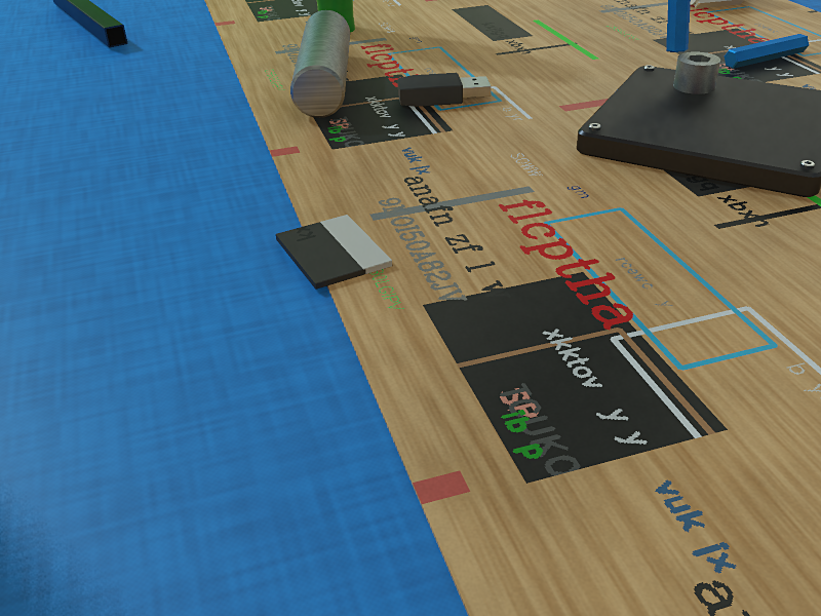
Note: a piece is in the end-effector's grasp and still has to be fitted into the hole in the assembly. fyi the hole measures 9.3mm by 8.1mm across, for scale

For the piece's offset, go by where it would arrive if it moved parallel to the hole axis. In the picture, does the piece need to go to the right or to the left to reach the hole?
It needs to go to the right.
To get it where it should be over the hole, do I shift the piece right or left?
right
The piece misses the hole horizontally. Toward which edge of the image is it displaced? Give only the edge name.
left
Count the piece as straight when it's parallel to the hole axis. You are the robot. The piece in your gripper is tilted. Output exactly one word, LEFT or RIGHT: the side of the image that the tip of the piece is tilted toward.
RIGHT
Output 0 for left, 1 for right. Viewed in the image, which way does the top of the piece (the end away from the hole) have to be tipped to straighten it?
1
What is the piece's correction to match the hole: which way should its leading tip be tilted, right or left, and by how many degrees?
Left, 6.6 degrees
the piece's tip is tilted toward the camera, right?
yes
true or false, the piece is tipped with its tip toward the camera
true
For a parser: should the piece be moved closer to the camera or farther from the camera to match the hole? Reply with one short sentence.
It should be moved closer to the camera.
